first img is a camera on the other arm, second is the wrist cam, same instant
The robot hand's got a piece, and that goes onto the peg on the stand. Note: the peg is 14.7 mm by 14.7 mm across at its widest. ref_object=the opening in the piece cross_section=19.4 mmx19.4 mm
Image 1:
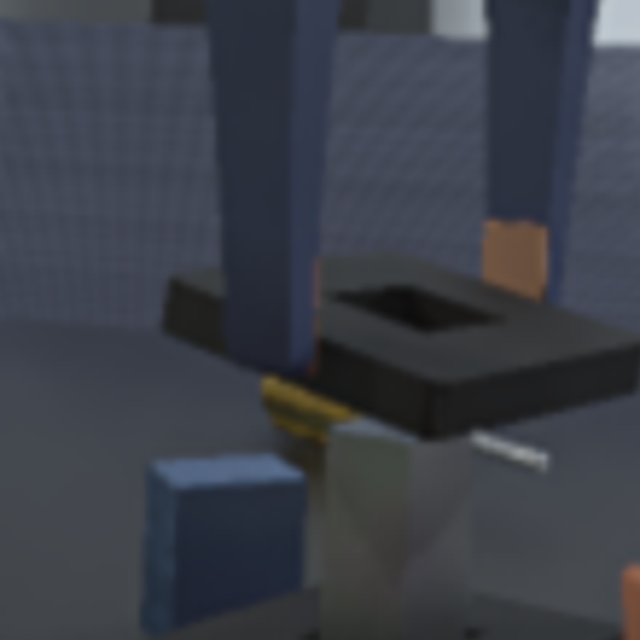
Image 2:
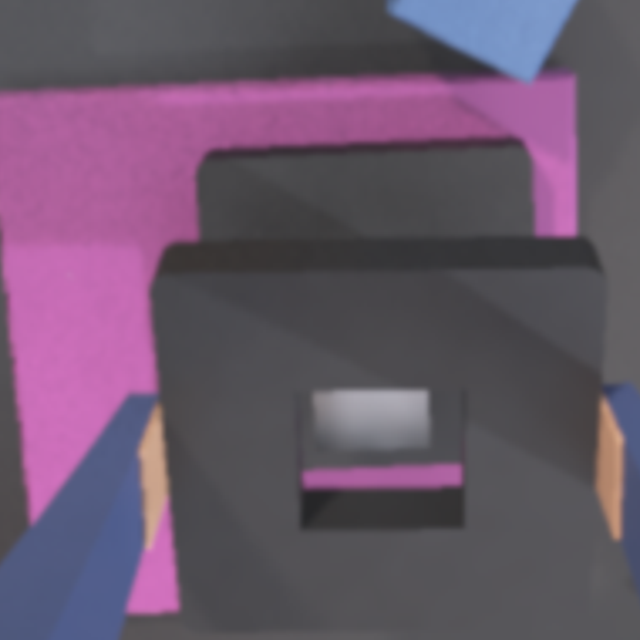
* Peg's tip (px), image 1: (402, 427)
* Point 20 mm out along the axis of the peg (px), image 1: (408, 286)
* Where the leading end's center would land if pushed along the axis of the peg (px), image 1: (403, 425)
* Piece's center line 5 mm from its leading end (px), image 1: (412, 328)
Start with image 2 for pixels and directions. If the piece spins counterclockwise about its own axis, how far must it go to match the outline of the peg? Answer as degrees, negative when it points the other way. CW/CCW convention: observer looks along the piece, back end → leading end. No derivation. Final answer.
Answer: 1.4
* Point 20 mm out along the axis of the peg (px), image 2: (370, 470)
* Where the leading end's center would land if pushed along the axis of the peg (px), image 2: (380, 390)
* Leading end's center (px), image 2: (381, 420)
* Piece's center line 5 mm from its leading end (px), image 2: (381, 446)
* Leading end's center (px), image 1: (406, 362)
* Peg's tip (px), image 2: (370, 396)
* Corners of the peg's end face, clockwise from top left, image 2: (310, 345), (425, 340), (429, 447), (316, 452)
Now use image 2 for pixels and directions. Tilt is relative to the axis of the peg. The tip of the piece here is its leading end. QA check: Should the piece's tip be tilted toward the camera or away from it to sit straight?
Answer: The tip should be tilted 10.2° away from the camera.
